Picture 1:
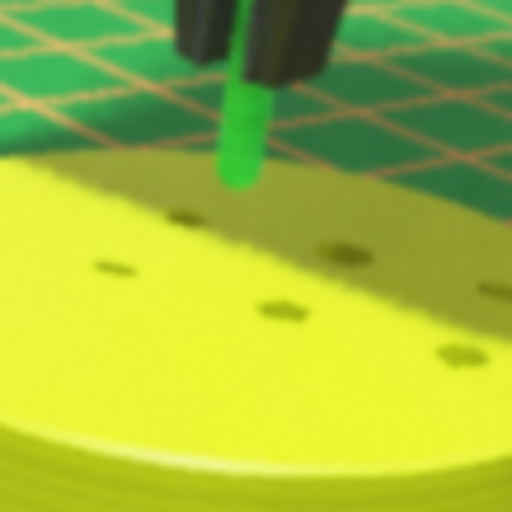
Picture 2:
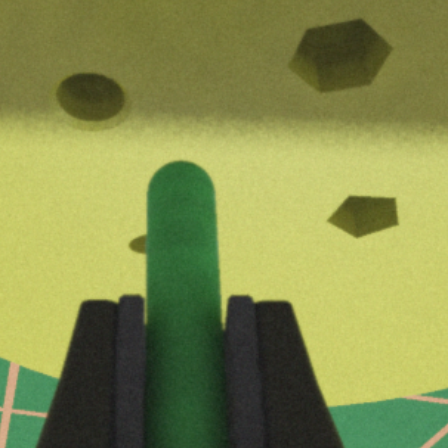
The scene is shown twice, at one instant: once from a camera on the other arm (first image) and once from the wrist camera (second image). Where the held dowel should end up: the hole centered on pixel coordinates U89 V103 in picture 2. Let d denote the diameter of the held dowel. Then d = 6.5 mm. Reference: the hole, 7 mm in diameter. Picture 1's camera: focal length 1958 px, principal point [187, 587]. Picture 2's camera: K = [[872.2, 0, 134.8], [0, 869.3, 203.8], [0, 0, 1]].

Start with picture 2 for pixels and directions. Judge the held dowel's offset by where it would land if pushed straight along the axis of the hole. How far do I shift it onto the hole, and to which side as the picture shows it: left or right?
9.4 mm to the left

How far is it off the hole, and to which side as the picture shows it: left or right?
9.4 mm to the right

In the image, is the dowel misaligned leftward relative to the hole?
No

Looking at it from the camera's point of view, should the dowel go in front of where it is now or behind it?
front

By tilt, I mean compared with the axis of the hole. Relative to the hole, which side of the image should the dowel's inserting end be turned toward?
Right

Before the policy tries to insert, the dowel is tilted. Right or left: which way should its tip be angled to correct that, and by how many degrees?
Right, 2 degrees
